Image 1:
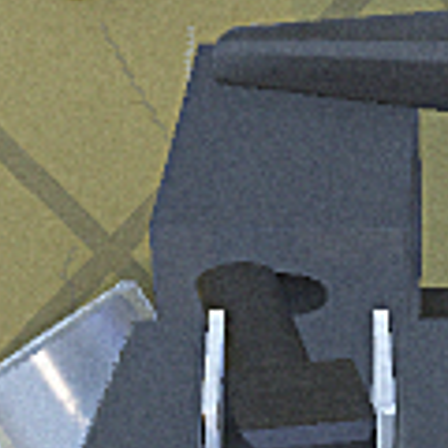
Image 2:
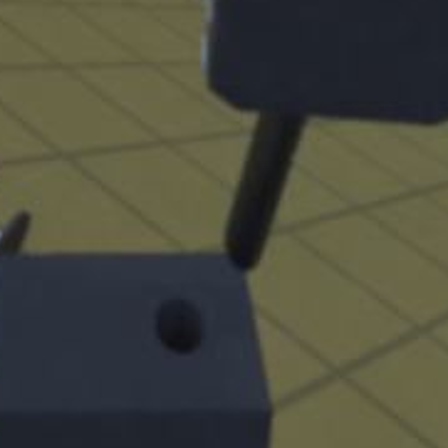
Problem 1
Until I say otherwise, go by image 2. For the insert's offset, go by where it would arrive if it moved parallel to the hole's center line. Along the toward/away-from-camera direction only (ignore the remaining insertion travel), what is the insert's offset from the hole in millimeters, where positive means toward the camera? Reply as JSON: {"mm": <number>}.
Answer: {"mm": -4.0}
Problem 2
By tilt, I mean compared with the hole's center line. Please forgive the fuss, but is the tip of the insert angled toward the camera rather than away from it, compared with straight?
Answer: No
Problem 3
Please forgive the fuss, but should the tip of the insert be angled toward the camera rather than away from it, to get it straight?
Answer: Yes
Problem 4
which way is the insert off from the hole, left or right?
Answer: right
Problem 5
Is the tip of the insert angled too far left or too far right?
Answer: Too far left
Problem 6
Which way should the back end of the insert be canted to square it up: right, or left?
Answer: It should be canted left.
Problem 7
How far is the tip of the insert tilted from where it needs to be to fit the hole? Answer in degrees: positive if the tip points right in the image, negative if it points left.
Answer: -8.5°
